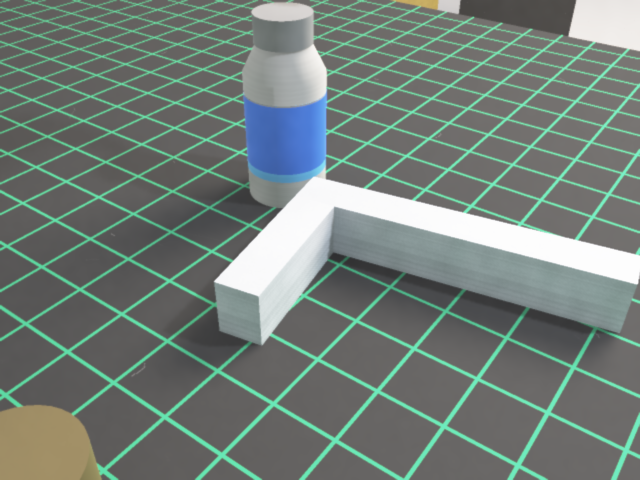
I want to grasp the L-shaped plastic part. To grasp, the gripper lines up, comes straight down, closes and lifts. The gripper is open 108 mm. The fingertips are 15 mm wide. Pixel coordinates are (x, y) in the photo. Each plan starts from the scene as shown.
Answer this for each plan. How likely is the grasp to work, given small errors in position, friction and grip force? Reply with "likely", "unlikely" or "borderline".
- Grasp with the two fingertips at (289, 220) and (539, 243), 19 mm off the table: unlikely
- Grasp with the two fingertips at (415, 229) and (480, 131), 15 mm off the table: unlikely
